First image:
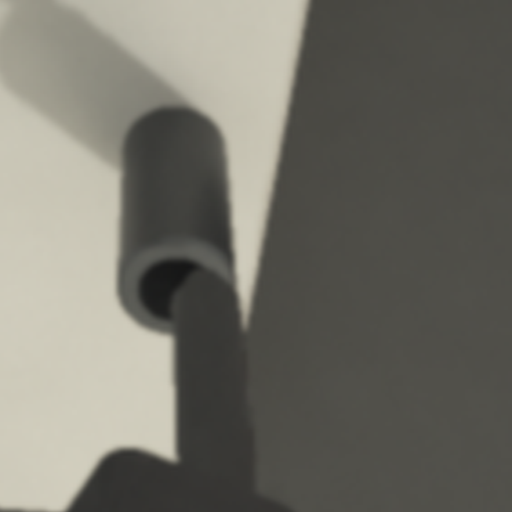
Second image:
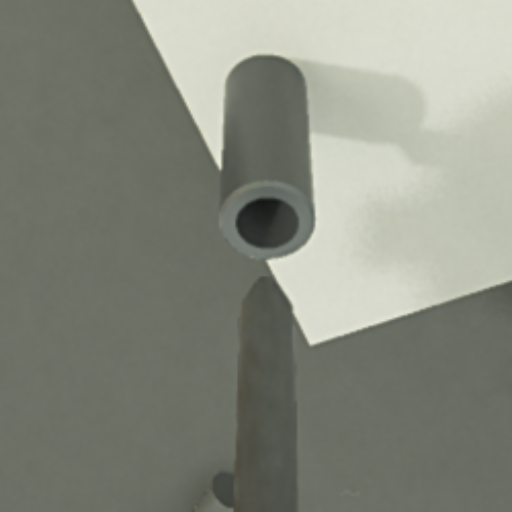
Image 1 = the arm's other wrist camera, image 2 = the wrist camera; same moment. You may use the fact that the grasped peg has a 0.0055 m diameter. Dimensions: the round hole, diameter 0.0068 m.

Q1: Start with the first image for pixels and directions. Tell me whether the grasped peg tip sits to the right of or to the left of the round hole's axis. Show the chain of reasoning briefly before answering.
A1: Tip at (205, 281), round hole at (176, 290)
Gap along the axis ≈ 4.1 mm
Pushed straight in, it lands at (203, 253)
Its miss has a component of 28.1 px right
Scale that way ≈ 11.93 px/mm
Offset = 28.1 / 11.93 = 2.4 mm
Final answer: right
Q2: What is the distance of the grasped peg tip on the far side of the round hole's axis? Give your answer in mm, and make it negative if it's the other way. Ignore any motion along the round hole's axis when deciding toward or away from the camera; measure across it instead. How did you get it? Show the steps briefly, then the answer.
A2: The first image: tip at (205, 281), round hole at (176, 290)
The second image: tip at (266, 285), round hole at (267, 223)
Let g be the gap along the axis, d the offset away from the first image's camera, and s the offset to the right in the first image
s ≈ 2.4 mm
In the first image it looks -0.7 mm out along the axis: 0.57 g + 0.82 d - 0.02 s = -0.7
In the second image it looks 6.0 mm out along the axis: 0.66 g - 0.65 d + 0.38 s = 6.0
Solving: g = 4.1 mm, d = -3.7 mm
Final answer: -3.7
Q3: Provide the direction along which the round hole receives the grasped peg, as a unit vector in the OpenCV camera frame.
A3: [-0.03, -0.68, 0.74]
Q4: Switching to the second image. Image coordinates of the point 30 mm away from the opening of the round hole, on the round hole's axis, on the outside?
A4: (271, 484)
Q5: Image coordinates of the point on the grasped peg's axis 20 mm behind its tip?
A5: (266, 459)
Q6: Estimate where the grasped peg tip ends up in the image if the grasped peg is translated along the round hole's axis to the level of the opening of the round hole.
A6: (266, 256)
